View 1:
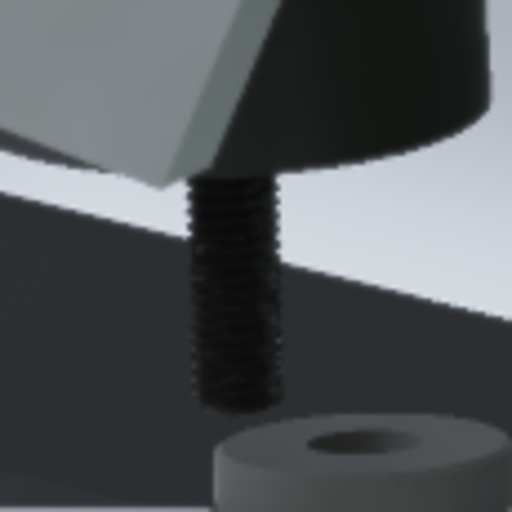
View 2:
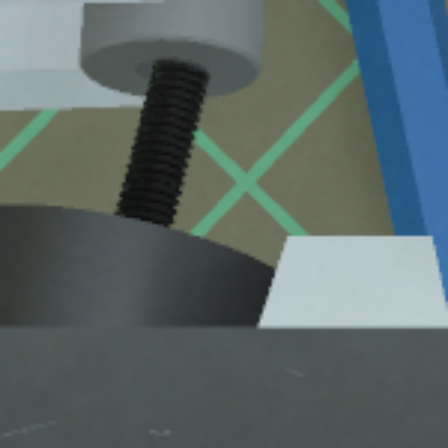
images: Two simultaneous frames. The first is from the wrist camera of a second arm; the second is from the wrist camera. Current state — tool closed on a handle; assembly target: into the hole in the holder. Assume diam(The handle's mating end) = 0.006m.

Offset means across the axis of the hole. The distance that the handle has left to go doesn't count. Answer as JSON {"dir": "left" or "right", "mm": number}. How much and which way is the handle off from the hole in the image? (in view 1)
{"dir": "left", "mm": 7.9}

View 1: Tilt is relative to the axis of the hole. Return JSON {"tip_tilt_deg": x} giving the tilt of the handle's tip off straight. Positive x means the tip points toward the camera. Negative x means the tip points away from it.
{"tip_tilt_deg": -11}

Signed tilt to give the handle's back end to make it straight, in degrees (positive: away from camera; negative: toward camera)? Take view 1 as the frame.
+11°

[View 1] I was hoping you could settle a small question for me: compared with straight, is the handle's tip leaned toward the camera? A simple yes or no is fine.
No

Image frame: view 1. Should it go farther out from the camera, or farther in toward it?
Farther in toward the camera, 2.2 mm.

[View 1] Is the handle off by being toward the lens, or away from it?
Away from the lens, 2.2 mm.

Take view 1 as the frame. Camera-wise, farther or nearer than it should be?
Farther
